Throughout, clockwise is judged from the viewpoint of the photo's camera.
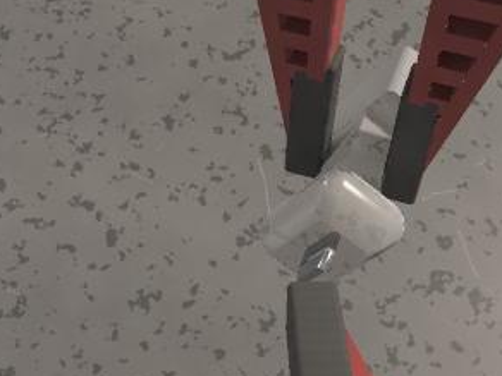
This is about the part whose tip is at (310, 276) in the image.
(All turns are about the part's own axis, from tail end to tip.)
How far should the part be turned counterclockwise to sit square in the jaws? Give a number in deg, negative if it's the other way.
32
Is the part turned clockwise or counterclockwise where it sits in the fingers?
clockwise
